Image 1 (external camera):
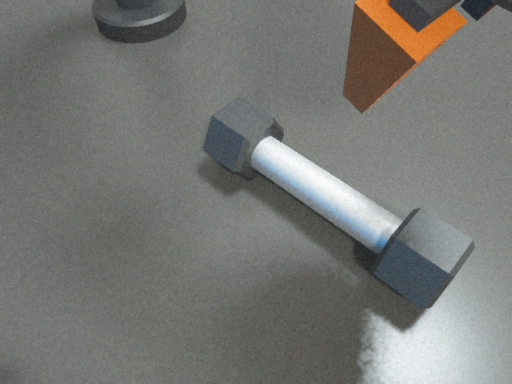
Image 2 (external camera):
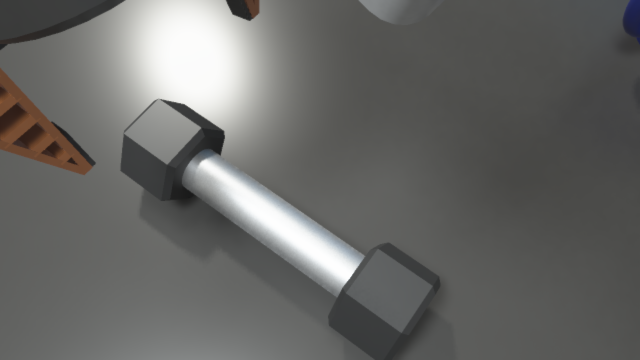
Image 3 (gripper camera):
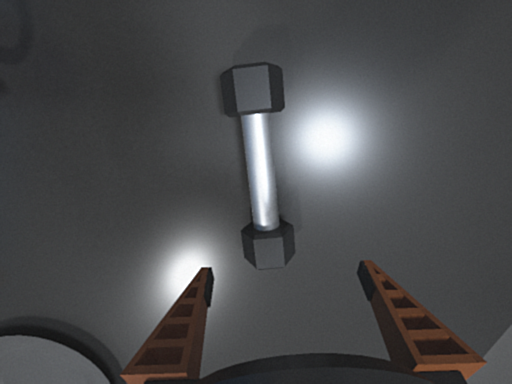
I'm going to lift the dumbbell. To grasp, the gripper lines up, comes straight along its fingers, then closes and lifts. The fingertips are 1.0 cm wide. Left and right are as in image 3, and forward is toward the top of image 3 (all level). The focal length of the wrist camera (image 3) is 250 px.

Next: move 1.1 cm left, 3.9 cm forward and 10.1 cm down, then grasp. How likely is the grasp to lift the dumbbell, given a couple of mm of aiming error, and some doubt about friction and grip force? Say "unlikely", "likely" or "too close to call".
too close to call

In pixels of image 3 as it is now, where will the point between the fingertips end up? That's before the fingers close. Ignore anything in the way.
[260, 159]

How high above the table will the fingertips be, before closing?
2.9 cm
